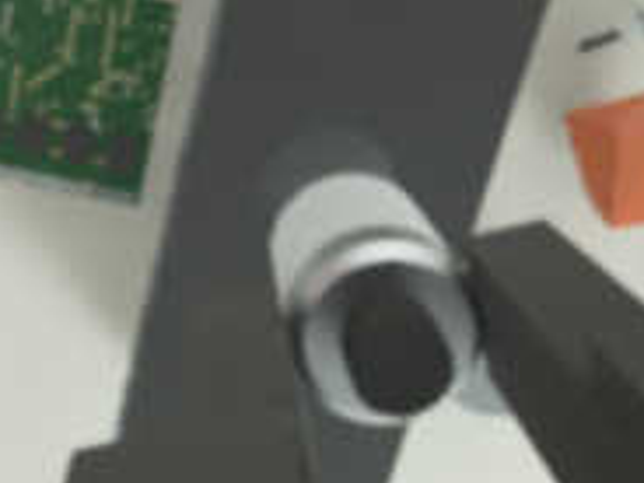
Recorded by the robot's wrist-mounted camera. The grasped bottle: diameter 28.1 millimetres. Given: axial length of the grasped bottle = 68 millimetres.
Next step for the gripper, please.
It's lined up and straight, so slide it straight in.
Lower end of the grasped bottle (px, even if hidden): [344, 237]
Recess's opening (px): [329, 197]
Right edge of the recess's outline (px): [399, 198]
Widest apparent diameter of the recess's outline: 142 px
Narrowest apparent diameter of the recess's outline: 134 px
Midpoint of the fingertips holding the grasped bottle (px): [381, 327]
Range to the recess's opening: 24.7 cm
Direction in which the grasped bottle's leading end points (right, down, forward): [0.05, -0.31, 0.95]
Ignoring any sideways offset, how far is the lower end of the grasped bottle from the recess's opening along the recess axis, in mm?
Can't tell exactly from nearly end-on: probably 15 to 41 mm. A side view would settle it.
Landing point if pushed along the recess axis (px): [326, 196]
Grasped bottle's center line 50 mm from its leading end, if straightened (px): [382, 324]
